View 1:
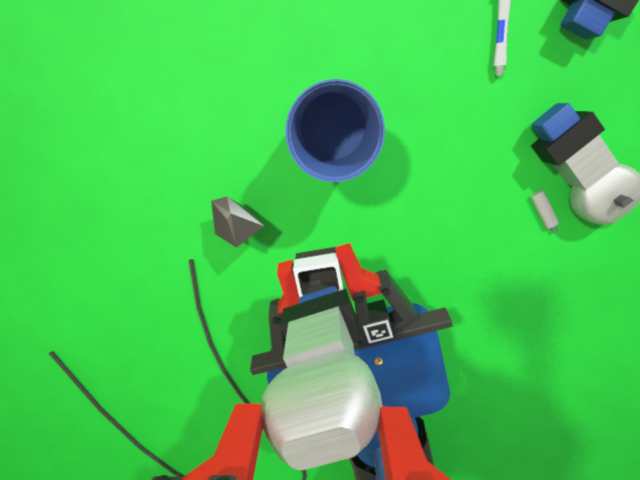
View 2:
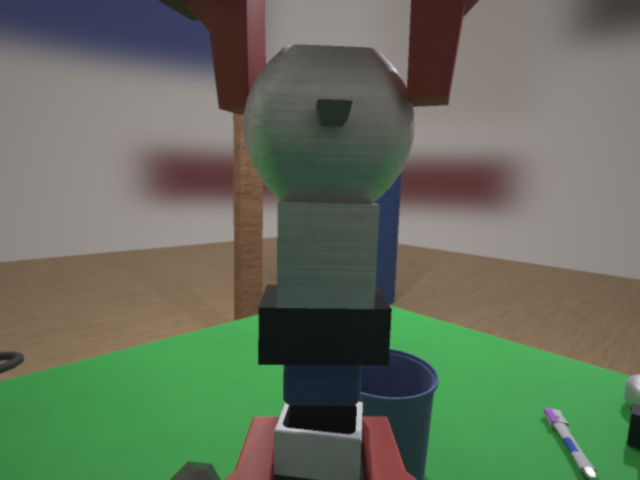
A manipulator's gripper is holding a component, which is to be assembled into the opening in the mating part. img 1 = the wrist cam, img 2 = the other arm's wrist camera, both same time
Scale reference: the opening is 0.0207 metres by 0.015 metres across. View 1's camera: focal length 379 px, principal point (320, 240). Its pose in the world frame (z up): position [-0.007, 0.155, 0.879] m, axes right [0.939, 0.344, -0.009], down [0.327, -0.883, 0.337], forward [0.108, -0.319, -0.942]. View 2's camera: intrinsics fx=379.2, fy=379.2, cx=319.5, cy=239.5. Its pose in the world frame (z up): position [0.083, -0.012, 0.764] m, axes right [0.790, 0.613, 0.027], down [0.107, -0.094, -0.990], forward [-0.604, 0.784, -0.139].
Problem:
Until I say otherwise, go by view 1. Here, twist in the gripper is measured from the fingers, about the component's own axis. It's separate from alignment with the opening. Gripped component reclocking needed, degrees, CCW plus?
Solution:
-21°

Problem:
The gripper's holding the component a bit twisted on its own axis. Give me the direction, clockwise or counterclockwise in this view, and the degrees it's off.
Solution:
Counterclockwise, 21°
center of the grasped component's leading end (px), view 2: (320, 390)
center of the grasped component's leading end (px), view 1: (321, 302)
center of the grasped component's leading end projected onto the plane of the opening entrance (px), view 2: (319, 428)
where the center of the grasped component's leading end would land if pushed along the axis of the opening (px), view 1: (321, 291)
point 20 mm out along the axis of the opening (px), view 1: (318, 300)
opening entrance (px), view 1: (318, 281)
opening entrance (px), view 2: (321, 414)
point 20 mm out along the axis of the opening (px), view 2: (323, 350)
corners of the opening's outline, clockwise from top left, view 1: (296, 272), (335, 265), (340, 290), (302, 296)

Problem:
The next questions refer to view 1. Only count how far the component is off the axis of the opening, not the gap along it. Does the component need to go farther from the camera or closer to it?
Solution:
Closer to the camera, by 6.1 mm.
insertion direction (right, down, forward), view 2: [-0.03, 0.99, 0.15]
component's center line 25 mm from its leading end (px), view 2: (323, 302)

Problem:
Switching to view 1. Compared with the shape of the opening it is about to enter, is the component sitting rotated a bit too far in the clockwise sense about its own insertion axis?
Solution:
No

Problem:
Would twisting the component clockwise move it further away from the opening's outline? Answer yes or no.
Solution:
No

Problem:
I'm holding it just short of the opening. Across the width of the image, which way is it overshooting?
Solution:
To the right.

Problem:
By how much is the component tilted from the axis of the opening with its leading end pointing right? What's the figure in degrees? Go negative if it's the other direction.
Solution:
0

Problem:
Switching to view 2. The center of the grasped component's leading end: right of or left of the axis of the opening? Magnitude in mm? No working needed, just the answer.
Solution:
0.3 mm left

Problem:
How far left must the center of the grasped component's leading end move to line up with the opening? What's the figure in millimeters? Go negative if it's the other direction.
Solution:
-0.3

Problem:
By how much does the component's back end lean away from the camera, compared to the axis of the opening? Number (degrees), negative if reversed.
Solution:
0
